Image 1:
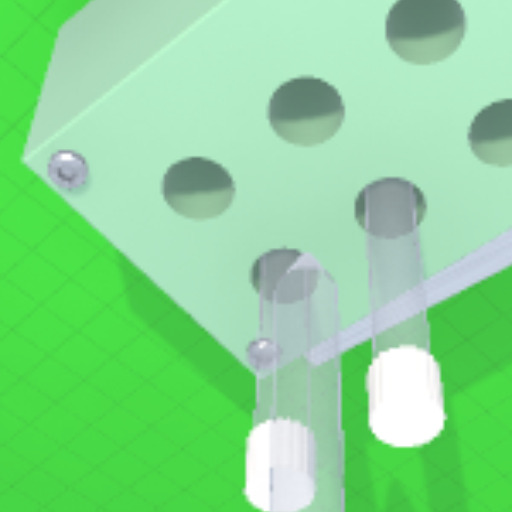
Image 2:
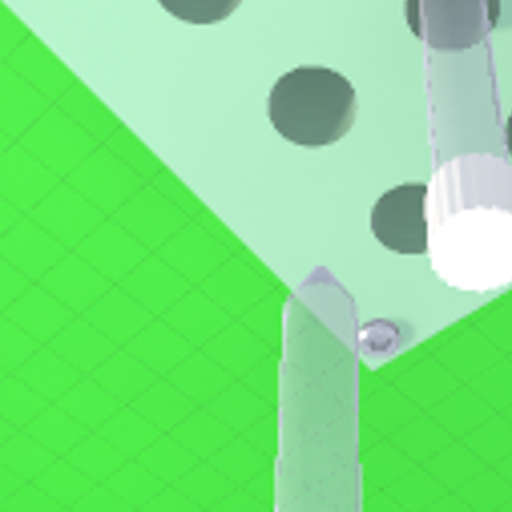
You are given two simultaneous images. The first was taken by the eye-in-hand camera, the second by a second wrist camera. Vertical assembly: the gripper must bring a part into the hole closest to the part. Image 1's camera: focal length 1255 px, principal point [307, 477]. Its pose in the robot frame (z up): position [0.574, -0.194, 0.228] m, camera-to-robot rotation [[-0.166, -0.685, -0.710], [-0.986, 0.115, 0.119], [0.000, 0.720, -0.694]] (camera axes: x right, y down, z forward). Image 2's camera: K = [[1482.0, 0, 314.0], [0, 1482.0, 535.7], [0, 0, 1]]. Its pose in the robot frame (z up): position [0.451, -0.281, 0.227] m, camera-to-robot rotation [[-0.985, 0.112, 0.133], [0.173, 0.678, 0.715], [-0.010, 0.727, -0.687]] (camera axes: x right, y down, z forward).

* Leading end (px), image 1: [306, 259]
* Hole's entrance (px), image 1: [306, 112]
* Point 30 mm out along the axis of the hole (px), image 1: [306, 220]
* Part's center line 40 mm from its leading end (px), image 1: [306, 462]
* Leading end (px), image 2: [321, 272]
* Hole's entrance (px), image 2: [312, 107]
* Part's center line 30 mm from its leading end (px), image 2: [318, 447]
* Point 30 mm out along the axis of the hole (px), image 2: [310, 237]
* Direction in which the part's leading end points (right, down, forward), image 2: [0.01, -0.73, 0.69]
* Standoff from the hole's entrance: 37 mm
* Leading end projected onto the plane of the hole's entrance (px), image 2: [323, 106]
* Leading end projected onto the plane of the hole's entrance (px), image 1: [306, 120]

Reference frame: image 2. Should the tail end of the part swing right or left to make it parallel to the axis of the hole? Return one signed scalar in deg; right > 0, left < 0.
0

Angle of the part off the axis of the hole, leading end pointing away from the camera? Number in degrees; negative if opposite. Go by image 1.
0
